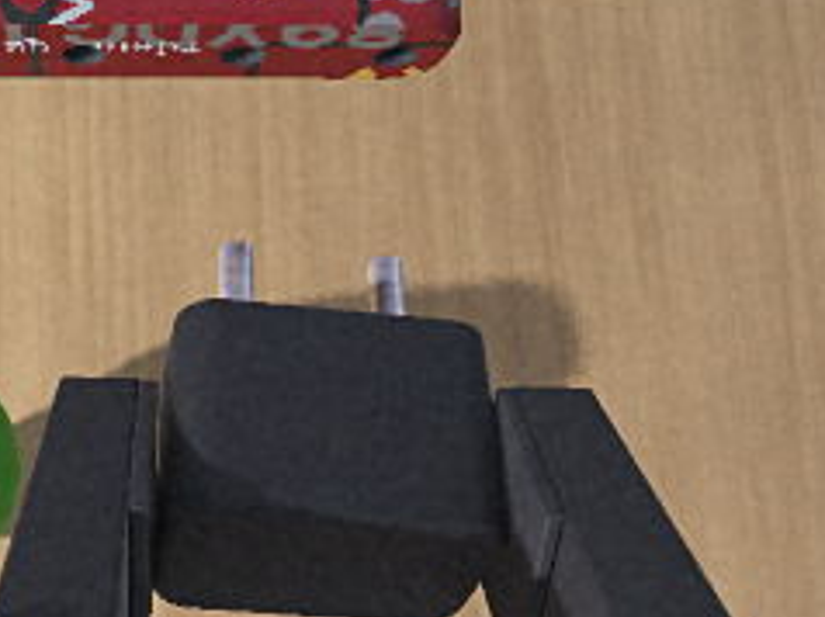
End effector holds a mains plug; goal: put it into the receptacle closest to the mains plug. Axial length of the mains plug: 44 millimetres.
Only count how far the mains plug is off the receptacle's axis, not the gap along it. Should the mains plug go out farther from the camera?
No
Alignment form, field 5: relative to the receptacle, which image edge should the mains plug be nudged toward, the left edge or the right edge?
Right edge
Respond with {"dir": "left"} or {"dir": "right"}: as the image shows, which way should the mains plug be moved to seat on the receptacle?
{"dir": "right"}
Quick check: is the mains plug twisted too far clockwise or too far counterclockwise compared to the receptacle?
clockwise
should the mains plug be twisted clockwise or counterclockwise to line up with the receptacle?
counterclockwise
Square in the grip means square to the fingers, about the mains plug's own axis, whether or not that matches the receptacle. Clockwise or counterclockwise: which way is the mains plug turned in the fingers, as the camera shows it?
clockwise
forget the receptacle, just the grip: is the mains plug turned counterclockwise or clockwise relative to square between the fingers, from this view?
clockwise
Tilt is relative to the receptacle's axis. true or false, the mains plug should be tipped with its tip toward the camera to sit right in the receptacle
true
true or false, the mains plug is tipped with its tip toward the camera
false
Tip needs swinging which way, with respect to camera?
Toward the camera.
